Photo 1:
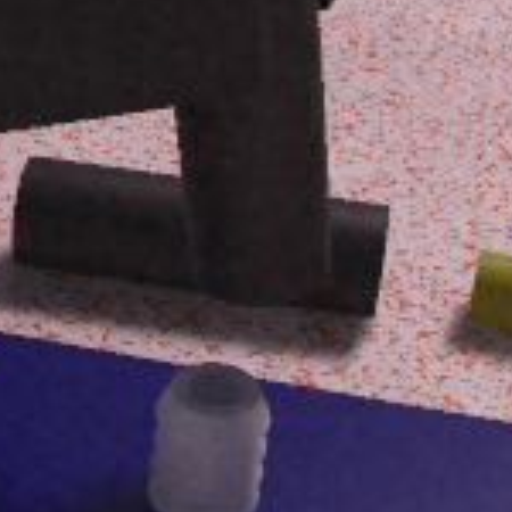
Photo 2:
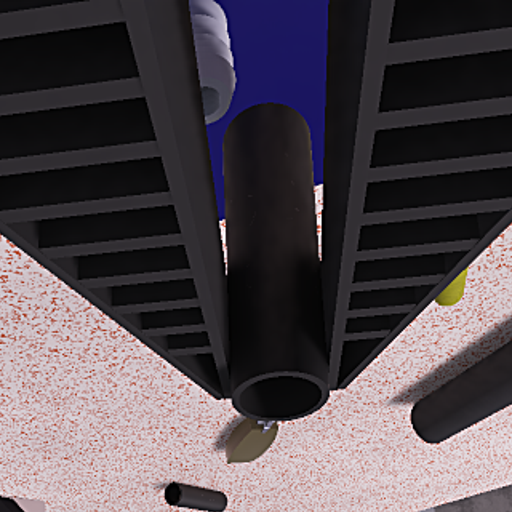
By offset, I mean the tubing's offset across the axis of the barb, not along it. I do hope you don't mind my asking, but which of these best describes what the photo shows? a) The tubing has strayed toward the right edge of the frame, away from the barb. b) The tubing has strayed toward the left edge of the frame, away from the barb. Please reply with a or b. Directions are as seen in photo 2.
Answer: a
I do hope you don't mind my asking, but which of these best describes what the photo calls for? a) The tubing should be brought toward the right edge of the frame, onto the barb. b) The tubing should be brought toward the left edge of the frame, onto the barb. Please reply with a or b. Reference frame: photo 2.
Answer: b
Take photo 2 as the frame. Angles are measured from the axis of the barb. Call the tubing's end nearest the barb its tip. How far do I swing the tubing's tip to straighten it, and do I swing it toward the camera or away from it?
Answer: 8°, toward the camera
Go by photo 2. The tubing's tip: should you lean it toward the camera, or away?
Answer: toward
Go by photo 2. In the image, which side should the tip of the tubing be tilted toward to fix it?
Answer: Left
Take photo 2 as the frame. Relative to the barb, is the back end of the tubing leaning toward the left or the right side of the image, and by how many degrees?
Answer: Toward the left side, 5 degrees
